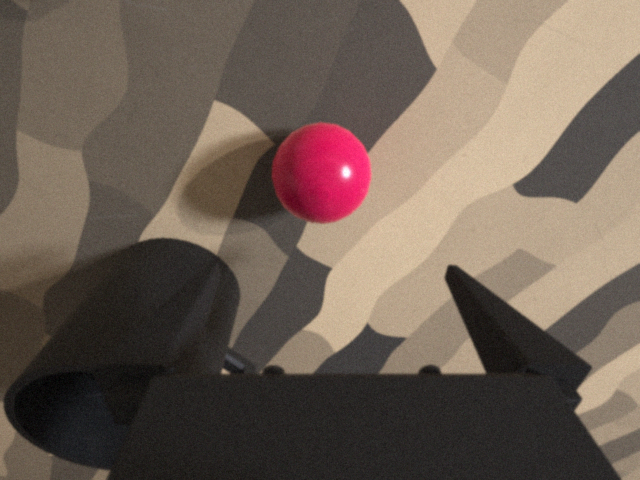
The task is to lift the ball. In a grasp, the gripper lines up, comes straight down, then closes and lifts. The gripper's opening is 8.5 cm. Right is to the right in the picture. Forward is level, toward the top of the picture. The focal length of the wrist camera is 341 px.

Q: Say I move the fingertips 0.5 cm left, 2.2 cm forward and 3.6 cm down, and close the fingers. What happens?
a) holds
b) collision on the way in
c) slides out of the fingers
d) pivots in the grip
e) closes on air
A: a
